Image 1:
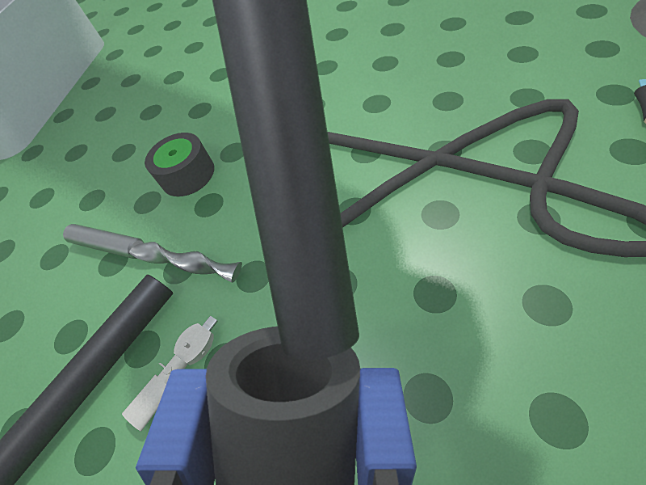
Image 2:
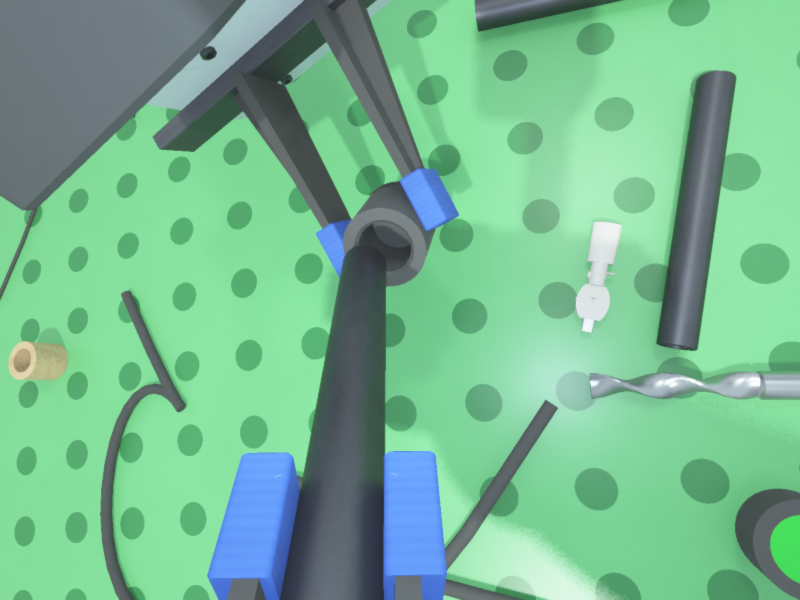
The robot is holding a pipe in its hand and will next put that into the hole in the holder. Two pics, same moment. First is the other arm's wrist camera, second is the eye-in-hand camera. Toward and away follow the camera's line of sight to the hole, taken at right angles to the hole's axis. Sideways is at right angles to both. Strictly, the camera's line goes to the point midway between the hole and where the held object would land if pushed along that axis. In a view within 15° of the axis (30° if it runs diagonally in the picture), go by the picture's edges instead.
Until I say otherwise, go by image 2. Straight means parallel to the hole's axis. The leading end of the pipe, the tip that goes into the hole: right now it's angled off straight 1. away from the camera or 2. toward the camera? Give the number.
1

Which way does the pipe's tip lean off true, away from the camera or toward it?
Away

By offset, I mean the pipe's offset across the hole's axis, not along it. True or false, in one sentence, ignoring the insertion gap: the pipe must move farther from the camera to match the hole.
False, it must not move farther from the camera.

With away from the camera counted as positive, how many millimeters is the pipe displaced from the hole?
6 mm

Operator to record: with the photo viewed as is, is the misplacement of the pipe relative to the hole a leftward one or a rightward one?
Leftward

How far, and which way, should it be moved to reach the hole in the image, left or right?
3 mm right
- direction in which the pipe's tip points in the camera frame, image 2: [-0.02, -0.50, 0.86]
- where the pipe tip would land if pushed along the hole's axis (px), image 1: (320, 364)
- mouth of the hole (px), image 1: (284, 364)

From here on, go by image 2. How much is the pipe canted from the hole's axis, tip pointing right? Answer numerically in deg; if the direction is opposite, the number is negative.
-11

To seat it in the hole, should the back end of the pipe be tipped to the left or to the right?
left
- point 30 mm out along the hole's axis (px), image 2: (359, 295)
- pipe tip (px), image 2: (364, 265)
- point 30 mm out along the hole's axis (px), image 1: (281, 199)
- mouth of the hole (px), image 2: (384, 249)
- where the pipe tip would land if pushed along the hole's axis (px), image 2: (368, 258)
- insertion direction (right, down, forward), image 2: [0.19, -0.50, 0.85]
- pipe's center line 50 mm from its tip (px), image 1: (266, 34)
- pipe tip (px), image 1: (320, 339)
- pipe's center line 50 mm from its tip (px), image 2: (355, 362)

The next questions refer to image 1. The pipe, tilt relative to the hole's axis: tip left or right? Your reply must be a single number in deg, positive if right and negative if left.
10
